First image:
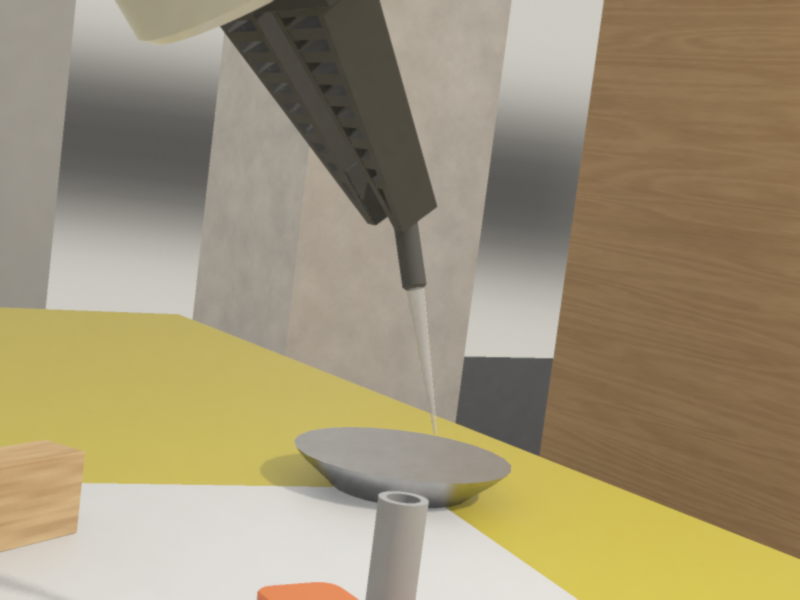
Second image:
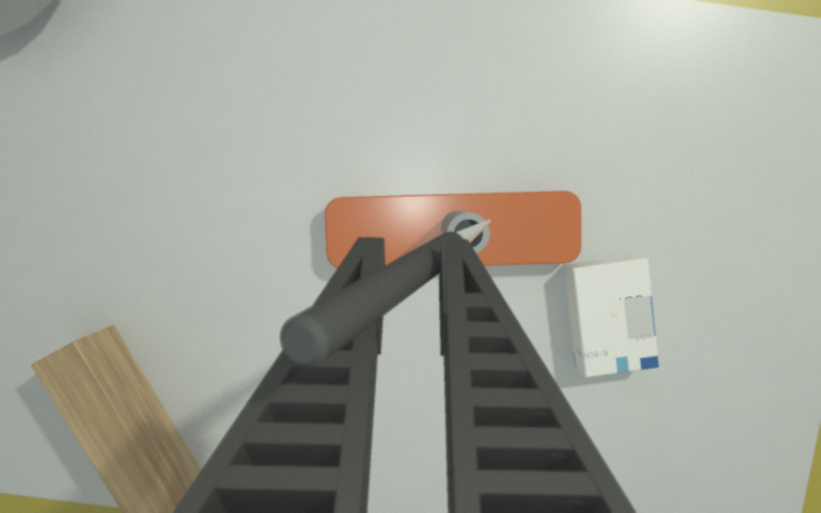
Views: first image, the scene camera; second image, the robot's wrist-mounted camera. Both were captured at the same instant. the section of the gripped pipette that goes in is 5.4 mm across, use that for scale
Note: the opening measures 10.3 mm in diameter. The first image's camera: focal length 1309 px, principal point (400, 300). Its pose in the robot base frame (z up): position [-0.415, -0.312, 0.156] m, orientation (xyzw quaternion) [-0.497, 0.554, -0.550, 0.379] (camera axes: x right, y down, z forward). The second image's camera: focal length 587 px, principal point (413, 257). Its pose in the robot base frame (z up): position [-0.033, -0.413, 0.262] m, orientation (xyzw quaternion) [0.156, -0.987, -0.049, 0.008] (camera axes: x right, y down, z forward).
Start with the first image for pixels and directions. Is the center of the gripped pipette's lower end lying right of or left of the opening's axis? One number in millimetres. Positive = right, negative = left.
6.7
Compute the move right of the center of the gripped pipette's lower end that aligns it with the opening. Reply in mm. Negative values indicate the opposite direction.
-6.7
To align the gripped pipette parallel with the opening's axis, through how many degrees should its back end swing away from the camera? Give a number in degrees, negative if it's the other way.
-13
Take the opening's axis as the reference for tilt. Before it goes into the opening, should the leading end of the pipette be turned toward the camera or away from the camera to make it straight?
away
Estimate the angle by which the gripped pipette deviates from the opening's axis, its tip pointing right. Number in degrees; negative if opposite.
16
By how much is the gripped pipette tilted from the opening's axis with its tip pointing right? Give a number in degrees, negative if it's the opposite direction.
16
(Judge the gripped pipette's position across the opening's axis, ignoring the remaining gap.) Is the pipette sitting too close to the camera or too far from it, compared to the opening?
Too close
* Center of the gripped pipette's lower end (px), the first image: (435, 433)
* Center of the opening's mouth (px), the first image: (403, 498)
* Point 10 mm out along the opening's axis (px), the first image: (407, 465)
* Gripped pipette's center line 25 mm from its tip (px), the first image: (423, 348)
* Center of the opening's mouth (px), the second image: (468, 233)
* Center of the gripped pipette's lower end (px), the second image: (489, 221)
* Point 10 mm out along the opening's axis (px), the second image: (471, 235)
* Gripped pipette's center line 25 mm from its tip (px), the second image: (469, 234)
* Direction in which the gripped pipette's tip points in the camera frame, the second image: [0.33, -0.20, 0.92]
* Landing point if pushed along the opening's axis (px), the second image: (481, 219)
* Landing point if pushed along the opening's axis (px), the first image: (426, 502)
